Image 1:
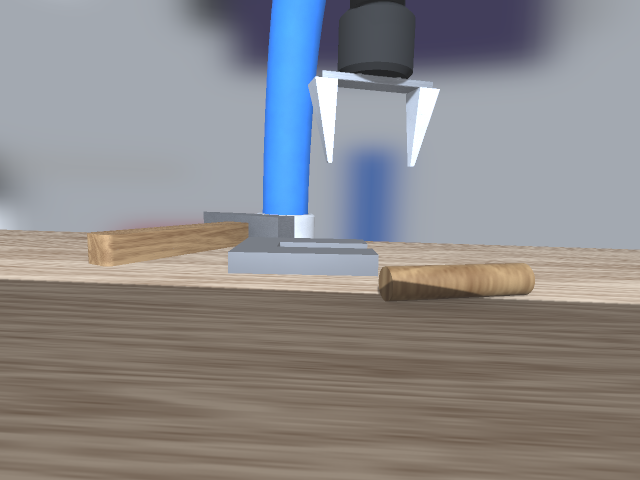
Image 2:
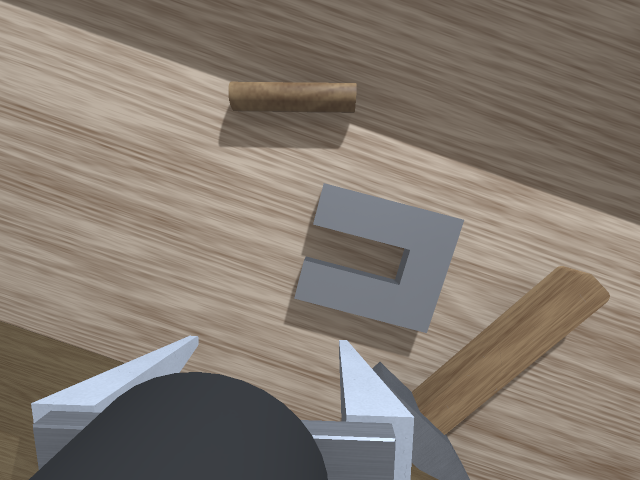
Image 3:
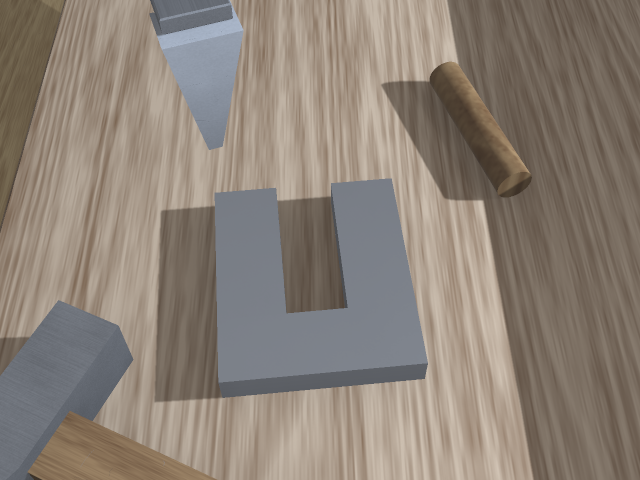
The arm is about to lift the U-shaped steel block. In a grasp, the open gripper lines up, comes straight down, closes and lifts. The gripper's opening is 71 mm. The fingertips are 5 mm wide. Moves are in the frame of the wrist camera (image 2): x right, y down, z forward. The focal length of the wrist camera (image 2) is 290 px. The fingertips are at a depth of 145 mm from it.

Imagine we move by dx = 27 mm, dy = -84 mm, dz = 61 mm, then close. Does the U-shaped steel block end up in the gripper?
No

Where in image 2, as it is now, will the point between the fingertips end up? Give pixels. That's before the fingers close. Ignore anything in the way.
[321, 193]

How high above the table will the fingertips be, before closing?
5 mm

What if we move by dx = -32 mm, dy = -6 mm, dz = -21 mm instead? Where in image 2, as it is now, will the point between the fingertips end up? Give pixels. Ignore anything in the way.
[185, 345]

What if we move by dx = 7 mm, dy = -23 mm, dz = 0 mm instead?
[281, 297]

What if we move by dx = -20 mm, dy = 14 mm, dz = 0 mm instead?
[228, 369]

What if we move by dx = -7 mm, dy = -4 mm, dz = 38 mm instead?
[267, 314]

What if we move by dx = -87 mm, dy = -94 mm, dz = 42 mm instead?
[145, 174]

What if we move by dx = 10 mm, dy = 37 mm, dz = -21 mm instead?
[283, 446]

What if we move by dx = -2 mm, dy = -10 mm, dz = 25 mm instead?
[272, 309]

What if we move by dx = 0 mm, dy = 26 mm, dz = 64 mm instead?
[283, 346]
